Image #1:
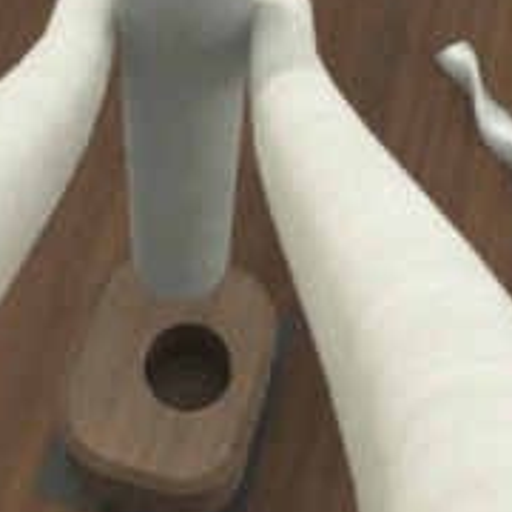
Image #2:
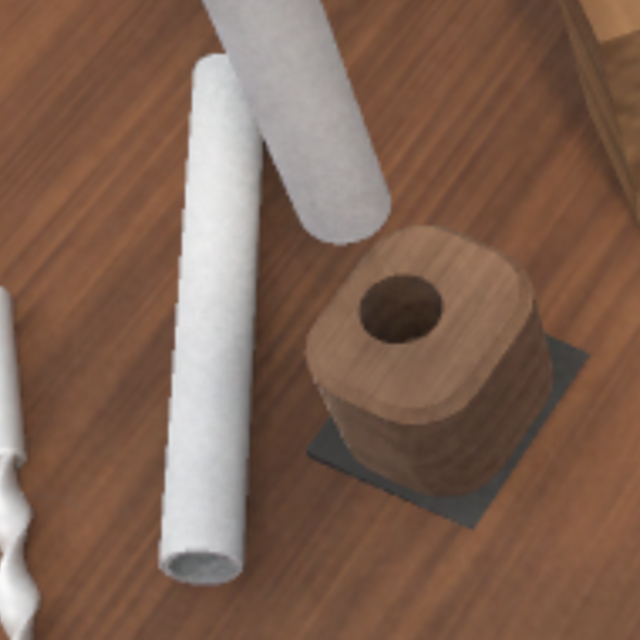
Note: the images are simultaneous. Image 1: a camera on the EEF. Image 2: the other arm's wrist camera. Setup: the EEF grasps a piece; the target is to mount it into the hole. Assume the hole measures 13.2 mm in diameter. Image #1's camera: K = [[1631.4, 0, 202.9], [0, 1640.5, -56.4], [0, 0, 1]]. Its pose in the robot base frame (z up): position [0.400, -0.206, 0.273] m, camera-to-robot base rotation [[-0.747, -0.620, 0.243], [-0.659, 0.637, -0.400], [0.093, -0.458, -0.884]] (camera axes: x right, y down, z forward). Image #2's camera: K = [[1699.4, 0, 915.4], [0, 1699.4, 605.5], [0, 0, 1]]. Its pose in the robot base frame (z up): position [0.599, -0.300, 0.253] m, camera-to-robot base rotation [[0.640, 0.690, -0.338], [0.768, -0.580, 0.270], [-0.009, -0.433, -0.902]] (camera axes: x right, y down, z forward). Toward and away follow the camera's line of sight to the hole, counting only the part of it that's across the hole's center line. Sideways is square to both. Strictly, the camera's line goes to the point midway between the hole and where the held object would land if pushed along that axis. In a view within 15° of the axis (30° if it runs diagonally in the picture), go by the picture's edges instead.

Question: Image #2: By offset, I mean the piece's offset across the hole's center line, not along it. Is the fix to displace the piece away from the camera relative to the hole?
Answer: Yes
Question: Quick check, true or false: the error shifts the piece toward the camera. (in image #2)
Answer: True
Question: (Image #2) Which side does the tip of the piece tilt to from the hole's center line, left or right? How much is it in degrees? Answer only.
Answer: 0 degrees
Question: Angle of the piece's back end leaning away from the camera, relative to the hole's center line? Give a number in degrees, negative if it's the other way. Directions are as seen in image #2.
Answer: 0
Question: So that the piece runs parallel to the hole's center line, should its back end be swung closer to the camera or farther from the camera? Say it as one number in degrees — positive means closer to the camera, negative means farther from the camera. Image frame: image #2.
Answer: 0
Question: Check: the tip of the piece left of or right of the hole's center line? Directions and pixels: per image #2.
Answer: left
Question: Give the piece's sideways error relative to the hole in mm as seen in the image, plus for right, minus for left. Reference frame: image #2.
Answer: -2 mm
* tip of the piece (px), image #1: (180, 252)
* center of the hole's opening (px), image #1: (188, 366)
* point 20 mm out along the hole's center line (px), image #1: (189, 329)
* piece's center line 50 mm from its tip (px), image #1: (183, 102)
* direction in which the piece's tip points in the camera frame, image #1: [-0.02, 0.48, 0.88]
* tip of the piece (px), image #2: (344, 206)
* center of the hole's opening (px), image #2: (400, 309)
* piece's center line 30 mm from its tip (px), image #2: (285, 56)
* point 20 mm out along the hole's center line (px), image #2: (372, 233)
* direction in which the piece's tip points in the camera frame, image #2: [-0.06, 0.40, 0.91]
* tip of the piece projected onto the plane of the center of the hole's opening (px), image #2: (398, 342)
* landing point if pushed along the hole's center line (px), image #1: (179, 326)
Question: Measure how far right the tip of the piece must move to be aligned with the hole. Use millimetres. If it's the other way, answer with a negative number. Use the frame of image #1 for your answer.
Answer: 1
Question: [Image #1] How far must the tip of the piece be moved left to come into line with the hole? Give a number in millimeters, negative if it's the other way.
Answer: -1
